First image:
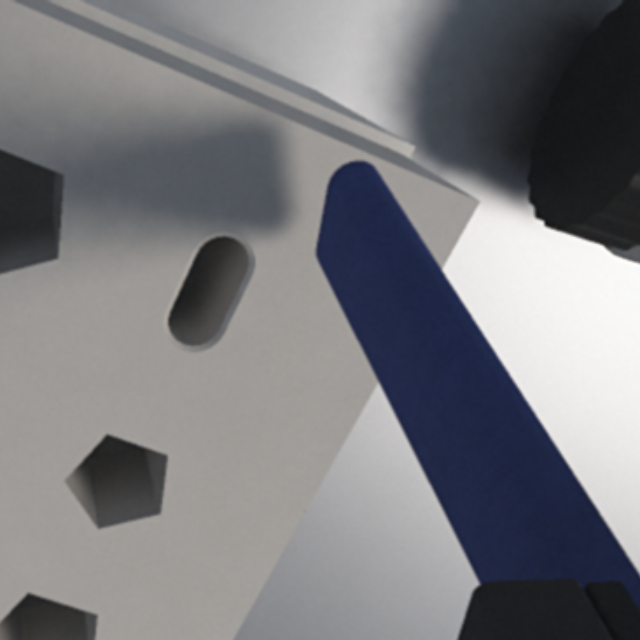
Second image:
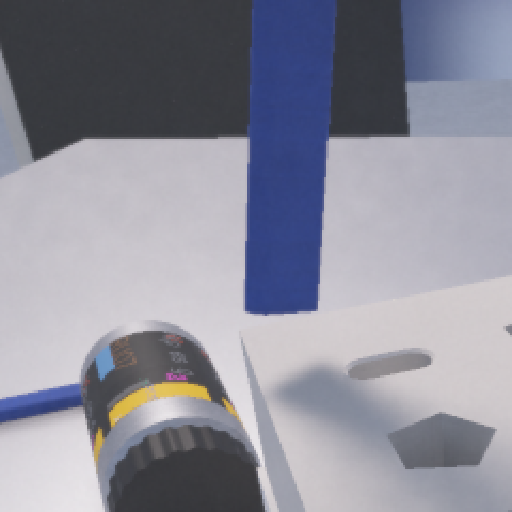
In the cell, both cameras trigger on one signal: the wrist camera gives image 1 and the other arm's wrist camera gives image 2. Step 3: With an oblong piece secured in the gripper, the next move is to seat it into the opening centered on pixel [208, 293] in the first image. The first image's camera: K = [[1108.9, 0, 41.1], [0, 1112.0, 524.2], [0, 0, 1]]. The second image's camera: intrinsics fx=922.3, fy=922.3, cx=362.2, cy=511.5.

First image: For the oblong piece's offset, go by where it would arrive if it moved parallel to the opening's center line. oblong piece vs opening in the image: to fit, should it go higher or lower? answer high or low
low

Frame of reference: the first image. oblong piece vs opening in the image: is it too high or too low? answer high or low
high

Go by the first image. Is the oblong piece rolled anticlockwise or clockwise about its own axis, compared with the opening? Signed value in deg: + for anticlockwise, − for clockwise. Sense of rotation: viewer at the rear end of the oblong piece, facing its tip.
23

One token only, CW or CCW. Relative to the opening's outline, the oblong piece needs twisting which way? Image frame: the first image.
CW

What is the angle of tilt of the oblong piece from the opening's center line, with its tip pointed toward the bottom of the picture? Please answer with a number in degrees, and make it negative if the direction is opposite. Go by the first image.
-15

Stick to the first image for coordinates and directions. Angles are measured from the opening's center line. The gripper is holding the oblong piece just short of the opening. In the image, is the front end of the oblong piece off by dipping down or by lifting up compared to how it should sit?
up

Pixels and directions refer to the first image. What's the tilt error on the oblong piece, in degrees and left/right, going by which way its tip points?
3° left

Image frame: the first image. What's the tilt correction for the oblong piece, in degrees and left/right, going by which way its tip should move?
3° right

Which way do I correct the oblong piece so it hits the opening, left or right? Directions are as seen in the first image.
left
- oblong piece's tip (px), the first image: [346, 216]
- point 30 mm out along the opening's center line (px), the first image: [261, 392]
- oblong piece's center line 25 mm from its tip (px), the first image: [427, 358]
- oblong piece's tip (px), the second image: [281, 309]
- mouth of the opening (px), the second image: [389, 363]
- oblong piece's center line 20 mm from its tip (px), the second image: [287, 170]
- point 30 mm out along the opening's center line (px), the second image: [371, 161]
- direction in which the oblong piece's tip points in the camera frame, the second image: [-0.08, 0.91, 0.41]
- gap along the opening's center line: 8.8 mm
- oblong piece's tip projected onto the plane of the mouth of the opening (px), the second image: [289, 362]
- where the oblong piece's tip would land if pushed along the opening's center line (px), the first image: [325, 197]
